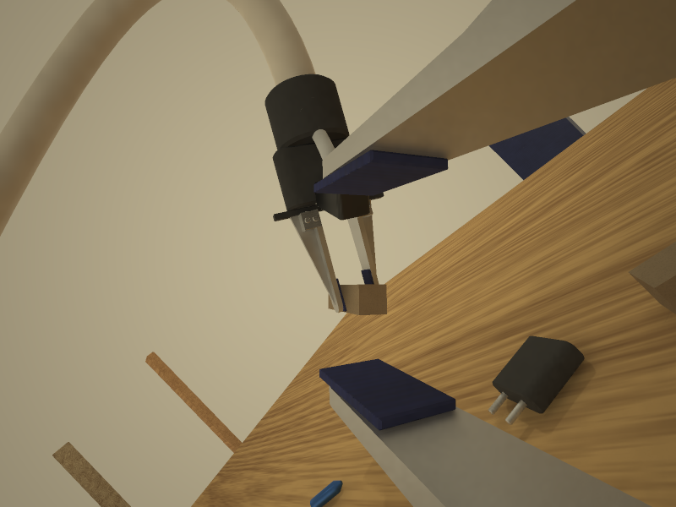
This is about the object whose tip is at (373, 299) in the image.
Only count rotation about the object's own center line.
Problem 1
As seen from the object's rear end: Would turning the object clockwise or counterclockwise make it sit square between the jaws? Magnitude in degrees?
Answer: clockwise, 16°

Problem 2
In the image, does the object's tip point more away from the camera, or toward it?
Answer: toward

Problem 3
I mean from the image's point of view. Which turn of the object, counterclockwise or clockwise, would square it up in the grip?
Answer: counterclockwise

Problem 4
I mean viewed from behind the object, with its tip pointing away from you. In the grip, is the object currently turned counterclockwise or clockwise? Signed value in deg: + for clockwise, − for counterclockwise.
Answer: -16

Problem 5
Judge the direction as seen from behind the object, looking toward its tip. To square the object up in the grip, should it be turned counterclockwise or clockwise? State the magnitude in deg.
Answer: clockwise, 16°
